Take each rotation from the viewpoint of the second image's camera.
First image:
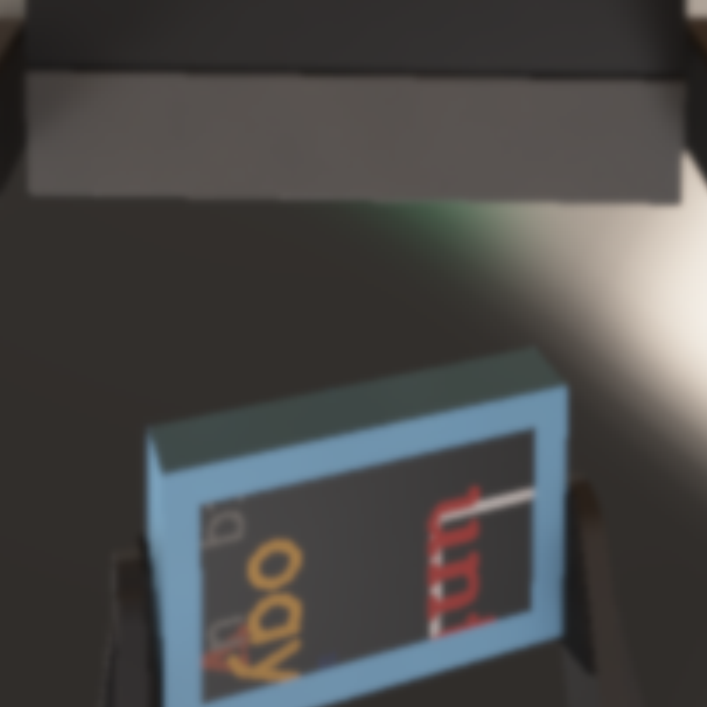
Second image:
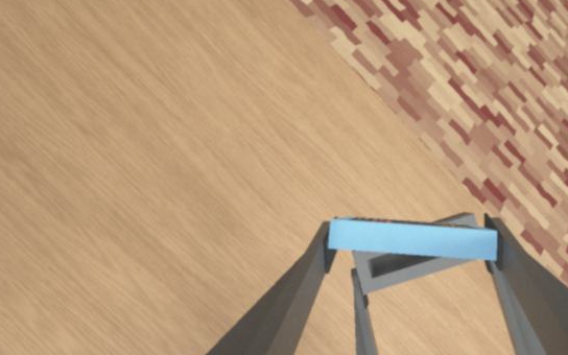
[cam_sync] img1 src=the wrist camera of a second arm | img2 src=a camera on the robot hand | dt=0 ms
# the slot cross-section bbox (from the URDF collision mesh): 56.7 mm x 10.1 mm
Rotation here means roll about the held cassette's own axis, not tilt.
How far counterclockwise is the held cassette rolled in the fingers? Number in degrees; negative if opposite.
-5
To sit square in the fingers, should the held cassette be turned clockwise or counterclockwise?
Counterclockwise
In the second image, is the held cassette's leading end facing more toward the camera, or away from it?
Away
